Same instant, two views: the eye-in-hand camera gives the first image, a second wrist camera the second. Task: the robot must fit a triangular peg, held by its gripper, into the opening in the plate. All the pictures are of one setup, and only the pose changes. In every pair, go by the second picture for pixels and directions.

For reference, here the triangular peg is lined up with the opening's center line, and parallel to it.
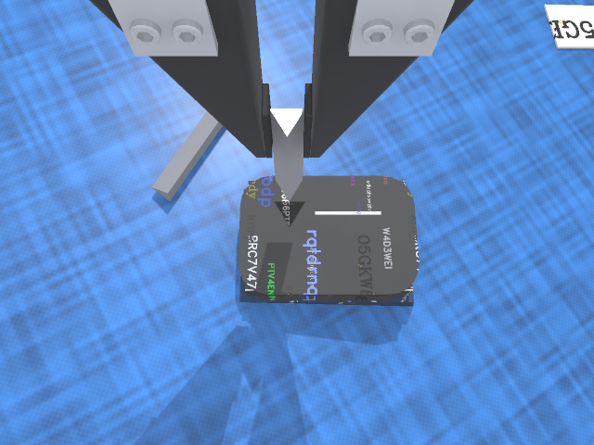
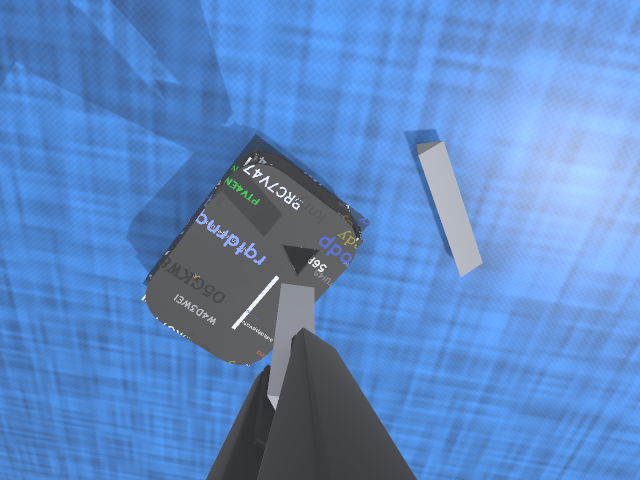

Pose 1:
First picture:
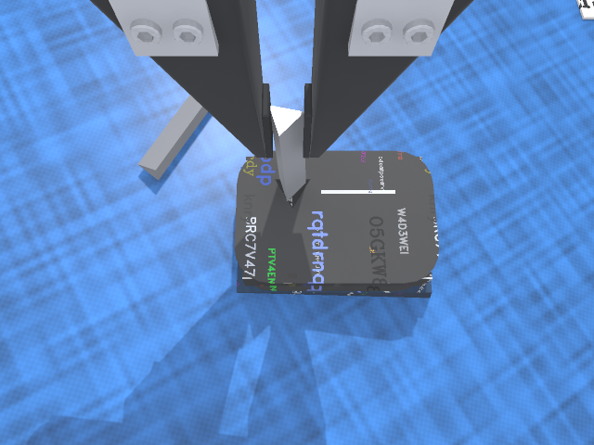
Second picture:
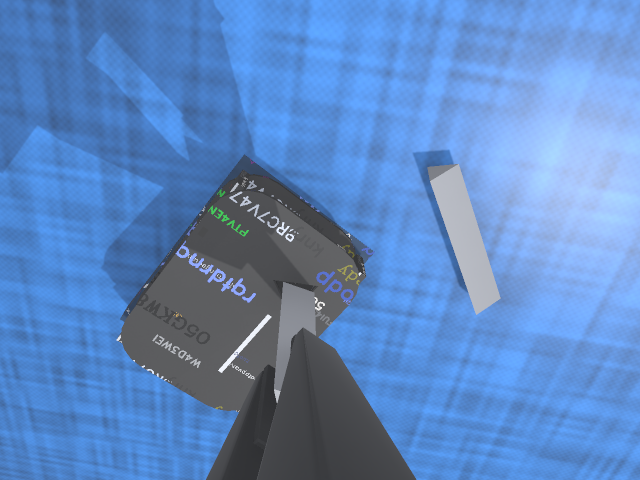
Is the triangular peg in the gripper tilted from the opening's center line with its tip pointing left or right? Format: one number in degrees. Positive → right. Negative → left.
-1
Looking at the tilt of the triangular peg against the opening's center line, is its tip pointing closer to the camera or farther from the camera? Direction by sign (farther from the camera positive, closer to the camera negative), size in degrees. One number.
1
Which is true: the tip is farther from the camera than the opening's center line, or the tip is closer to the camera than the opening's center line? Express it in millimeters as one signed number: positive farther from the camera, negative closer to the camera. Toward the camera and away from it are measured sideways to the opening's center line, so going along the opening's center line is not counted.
-0.6
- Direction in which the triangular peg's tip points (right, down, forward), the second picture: [-0.02, -0.39, 0.92]

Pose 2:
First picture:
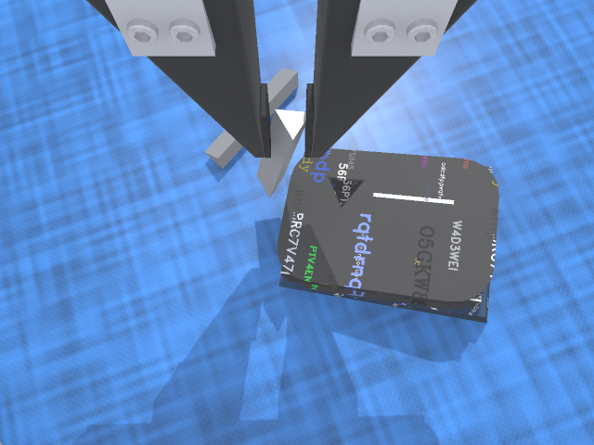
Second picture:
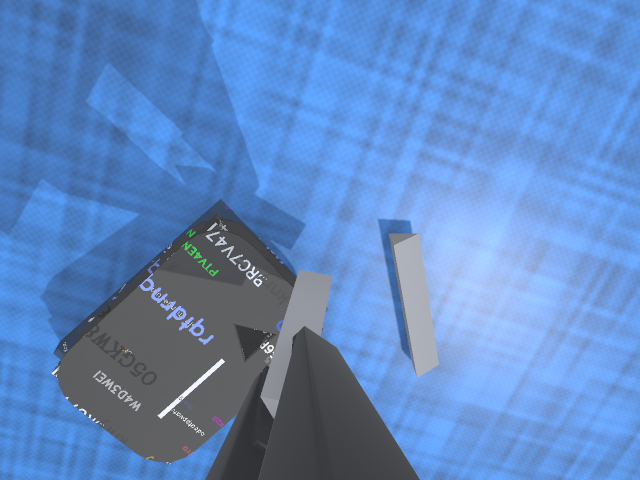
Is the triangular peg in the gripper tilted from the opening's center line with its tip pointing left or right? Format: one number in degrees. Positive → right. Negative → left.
18
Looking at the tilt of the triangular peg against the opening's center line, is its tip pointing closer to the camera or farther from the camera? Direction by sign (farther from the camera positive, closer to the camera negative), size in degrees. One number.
-12
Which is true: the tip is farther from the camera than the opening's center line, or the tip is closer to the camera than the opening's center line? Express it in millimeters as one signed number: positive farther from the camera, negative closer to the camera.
-18.8
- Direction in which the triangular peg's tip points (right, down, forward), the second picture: [0.14, -0.51, 0.85]

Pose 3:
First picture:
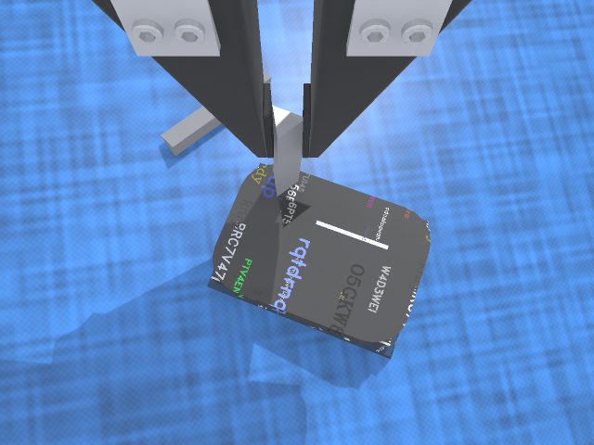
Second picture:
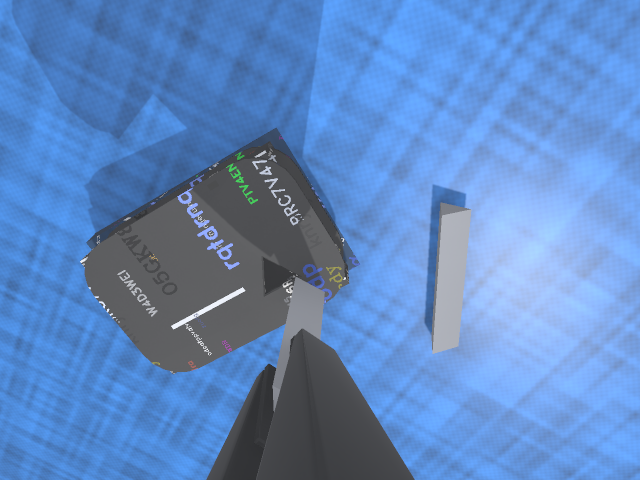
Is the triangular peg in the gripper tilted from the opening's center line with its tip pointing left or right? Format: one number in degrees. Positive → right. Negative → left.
2
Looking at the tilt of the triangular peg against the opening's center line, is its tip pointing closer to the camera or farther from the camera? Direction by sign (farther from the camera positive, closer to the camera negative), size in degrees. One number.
-2
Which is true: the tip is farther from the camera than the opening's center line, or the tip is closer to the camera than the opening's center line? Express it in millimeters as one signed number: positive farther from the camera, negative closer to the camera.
2.7
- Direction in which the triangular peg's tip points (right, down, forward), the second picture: [0.06, -0.41, 0.91]

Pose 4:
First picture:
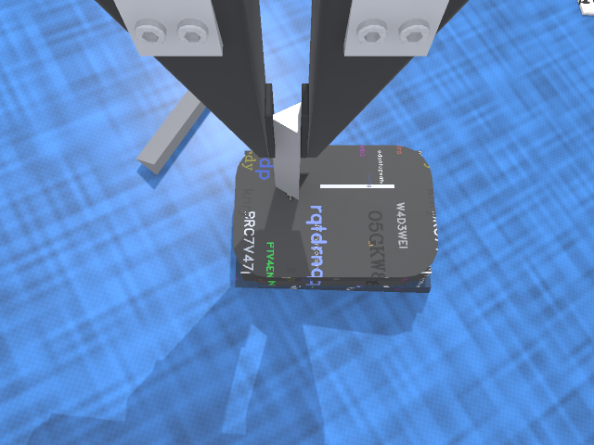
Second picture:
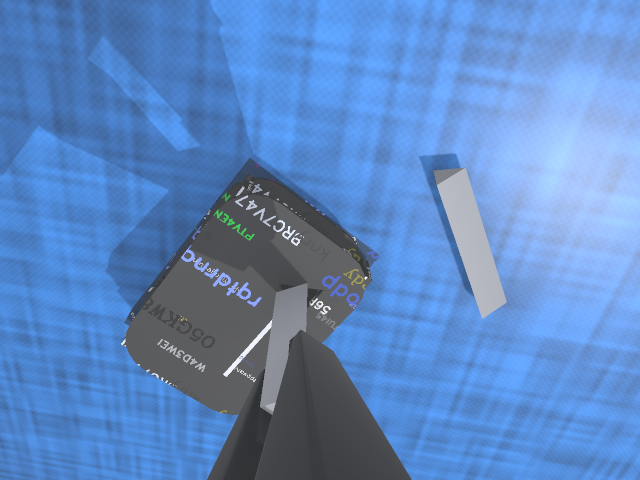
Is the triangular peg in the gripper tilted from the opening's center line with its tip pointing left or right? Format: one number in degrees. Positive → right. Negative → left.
0
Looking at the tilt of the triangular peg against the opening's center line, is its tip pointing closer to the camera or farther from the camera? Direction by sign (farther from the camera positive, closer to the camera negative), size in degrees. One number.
0
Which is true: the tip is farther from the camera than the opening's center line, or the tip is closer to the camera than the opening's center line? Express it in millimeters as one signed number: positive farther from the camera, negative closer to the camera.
-1.1
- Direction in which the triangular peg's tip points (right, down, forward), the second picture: [0.00, -0.41, 0.91]
